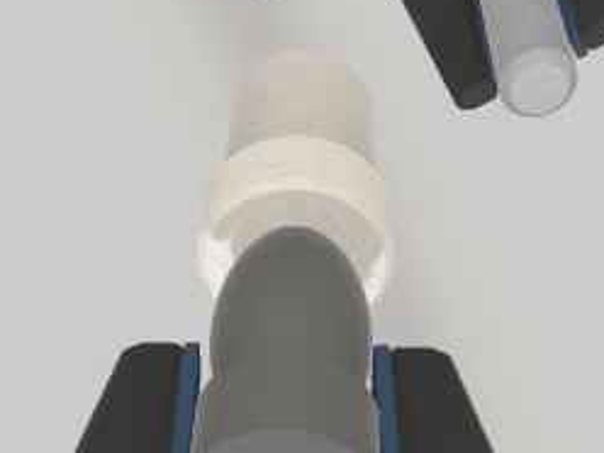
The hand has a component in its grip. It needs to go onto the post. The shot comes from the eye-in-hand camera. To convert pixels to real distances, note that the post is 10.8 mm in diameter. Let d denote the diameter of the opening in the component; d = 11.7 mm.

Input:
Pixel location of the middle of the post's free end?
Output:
[539, 89]

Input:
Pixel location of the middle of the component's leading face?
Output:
[302, 113]

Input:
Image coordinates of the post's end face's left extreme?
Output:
[509, 93]

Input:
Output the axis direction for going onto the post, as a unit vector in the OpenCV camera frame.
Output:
[0.02, -0.73, 0.68]

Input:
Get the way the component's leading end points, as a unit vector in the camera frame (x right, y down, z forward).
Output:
[0.05, -0.69, 0.72]

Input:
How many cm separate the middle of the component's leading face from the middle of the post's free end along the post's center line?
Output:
0.71 cm

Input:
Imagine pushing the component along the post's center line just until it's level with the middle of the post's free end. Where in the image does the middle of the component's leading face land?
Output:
[302, 84]

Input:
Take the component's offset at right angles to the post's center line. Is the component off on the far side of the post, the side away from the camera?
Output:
No

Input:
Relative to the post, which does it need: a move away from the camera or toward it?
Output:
away

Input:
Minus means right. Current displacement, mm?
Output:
31.8 mm

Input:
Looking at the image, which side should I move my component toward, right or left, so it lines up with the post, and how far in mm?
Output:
Right, 31.8 mm

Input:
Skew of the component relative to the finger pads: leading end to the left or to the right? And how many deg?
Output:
2° right

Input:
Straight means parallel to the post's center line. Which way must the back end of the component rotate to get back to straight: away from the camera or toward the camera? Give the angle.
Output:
Away from the camera, 3°

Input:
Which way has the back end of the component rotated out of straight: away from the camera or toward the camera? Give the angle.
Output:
Toward the camera, 3°

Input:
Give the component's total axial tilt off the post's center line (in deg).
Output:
3

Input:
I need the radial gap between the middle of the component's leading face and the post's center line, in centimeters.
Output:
3.25
